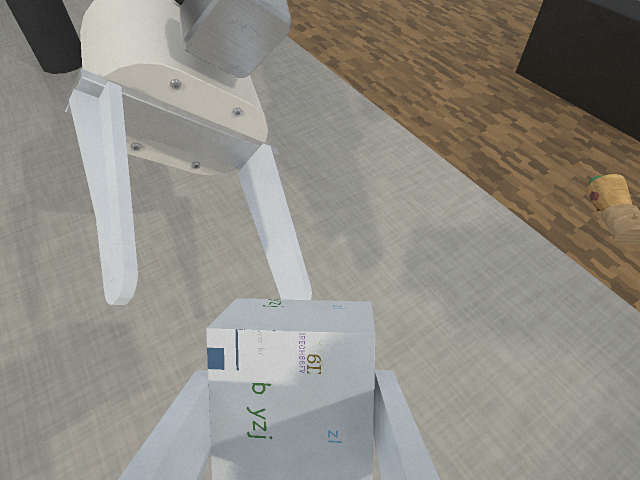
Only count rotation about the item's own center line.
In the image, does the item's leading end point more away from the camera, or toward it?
Away

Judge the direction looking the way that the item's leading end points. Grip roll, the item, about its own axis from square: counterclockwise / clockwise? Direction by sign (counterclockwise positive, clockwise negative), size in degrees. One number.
0
